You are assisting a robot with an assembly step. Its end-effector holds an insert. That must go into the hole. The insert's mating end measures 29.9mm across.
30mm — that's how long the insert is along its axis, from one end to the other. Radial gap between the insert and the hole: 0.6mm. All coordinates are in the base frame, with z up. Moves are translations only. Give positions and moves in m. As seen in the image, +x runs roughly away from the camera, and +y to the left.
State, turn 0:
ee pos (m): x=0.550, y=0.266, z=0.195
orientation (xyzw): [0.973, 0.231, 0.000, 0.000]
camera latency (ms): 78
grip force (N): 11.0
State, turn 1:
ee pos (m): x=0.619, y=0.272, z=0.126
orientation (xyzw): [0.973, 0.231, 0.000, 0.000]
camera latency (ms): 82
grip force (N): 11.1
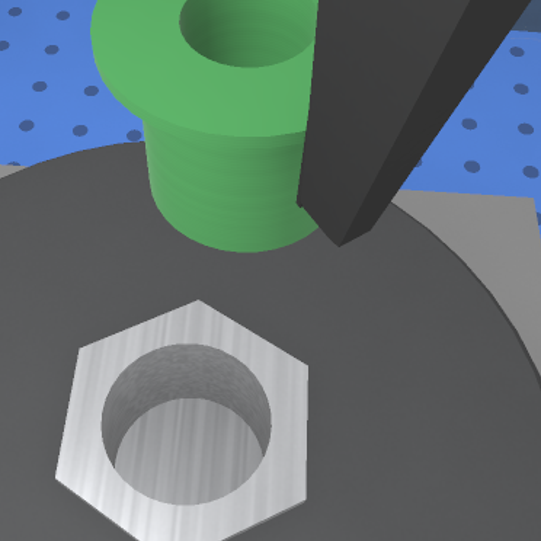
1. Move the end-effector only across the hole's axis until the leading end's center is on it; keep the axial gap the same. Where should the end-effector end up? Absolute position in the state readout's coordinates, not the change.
x=0.597, y=0.284, z=0.126

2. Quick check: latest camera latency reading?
82 ms
